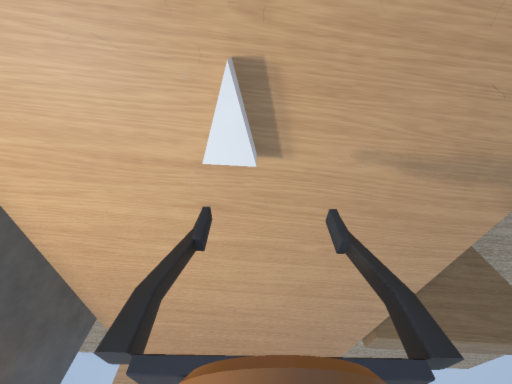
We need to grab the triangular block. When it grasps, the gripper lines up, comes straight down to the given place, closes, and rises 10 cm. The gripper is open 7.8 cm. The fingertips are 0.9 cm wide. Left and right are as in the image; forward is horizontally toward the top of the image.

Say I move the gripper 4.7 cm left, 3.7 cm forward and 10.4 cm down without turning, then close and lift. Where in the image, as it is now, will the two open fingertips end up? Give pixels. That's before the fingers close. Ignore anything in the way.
[177, 110] and [258, 112]

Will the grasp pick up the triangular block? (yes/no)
yes

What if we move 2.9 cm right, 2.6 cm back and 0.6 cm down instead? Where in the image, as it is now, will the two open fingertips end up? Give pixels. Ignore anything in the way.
[254, 232] and [354, 234]

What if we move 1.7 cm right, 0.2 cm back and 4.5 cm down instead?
[241, 178] and [332, 180]

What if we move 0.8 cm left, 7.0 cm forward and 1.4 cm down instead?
[184, 96] and [333, 99]

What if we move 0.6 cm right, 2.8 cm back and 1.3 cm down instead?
[226, 227] and [322, 229]

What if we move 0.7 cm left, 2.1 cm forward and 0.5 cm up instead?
[193, 192] and [325, 195]

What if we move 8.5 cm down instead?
[226, 154] and [304, 155]

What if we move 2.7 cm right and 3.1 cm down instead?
[253, 186] and [351, 188]

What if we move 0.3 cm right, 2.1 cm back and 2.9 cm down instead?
[225, 207] and [316, 209]
